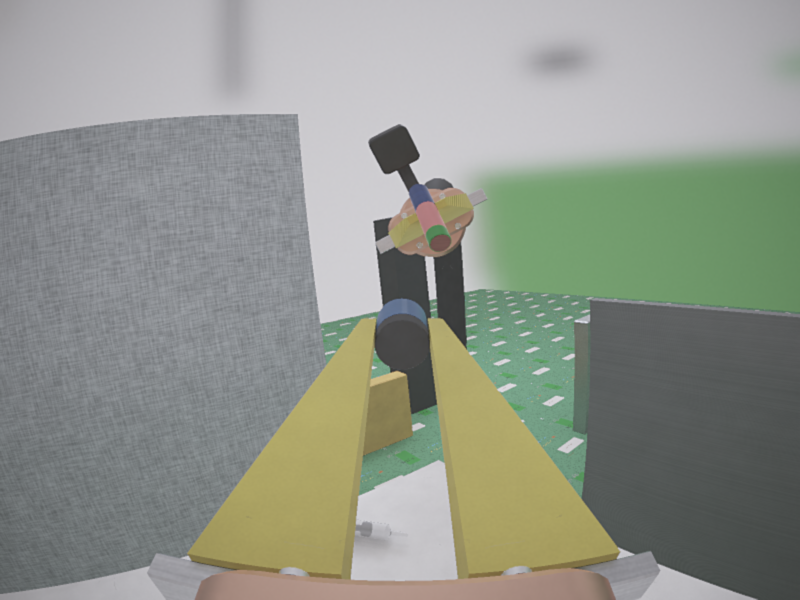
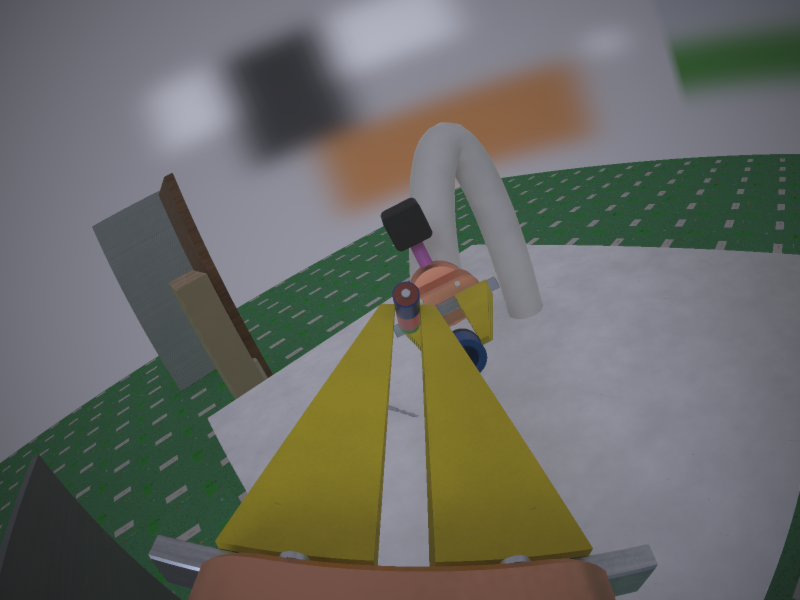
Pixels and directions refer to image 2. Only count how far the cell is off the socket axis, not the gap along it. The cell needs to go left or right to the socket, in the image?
Right
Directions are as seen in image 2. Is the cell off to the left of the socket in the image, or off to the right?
It's off to the left.
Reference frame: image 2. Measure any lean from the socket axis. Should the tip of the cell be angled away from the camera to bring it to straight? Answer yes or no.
no
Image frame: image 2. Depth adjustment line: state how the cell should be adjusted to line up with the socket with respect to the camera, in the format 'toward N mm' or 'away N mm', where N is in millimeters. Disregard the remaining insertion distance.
away 28.2 mm
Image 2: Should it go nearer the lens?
No
